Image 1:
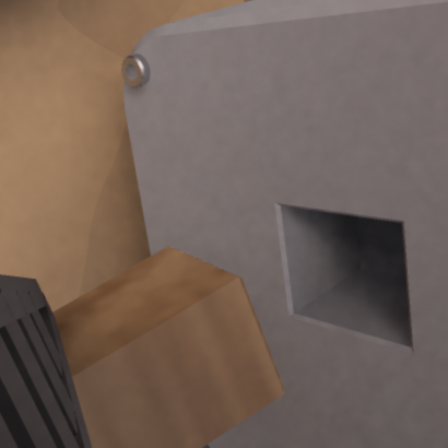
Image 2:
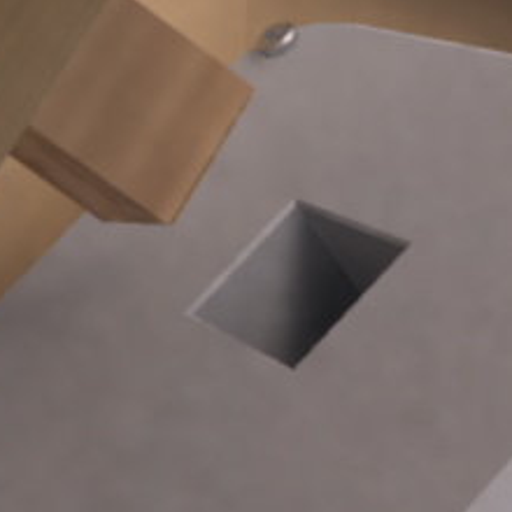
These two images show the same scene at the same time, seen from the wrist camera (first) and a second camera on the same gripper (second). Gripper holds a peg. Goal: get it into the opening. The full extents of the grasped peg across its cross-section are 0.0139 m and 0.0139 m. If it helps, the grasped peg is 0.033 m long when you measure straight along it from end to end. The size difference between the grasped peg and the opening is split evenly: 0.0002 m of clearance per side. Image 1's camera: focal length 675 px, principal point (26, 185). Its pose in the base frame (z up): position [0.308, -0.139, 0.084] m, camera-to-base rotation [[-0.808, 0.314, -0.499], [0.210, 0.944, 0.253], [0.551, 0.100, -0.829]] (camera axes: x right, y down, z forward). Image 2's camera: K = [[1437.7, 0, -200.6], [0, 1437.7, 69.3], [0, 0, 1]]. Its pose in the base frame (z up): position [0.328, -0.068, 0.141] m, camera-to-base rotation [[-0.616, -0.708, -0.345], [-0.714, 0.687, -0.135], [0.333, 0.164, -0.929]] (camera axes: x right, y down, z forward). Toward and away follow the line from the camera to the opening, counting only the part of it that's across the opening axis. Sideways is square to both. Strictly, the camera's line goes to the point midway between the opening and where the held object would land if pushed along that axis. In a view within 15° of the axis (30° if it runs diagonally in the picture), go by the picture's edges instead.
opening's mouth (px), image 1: (340, 274)
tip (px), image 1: (226, 312)
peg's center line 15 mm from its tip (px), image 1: (109, 384)
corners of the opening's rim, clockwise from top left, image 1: (278, 206), (399, 224), (409, 349), (291, 314)
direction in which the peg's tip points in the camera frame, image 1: [0.87, -0.45, 0.20]
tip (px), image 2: (179, 160)
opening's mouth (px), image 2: (292, 279)
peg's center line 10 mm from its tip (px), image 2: (88, 94)
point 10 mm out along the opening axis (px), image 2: (233, 202)
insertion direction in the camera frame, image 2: [0.62, 0.71, 0.35]
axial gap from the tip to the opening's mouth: 13.6 mm
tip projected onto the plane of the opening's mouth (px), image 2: (258, 264)
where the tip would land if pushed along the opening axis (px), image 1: (302, 265)
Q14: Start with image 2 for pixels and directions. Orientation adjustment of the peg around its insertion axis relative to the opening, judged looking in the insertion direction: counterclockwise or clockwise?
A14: clockwise
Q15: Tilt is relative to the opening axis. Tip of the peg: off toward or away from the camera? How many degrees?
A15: Toward, 11°
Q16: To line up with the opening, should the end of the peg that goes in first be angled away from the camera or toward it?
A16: away
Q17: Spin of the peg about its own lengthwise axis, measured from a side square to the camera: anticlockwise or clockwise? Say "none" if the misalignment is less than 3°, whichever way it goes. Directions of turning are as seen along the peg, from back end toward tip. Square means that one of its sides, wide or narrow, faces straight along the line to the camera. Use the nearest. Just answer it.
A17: anticlockwise
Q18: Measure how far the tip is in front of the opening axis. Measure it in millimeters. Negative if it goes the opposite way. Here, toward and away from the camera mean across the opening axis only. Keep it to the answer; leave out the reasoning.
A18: -4.5
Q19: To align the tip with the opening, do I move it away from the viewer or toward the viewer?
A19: toward
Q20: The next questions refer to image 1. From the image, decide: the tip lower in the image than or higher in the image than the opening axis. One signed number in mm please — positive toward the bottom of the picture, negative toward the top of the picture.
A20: -3.0
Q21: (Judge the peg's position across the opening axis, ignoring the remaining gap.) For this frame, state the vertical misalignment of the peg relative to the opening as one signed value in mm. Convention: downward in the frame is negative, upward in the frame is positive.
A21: +3.0 mm
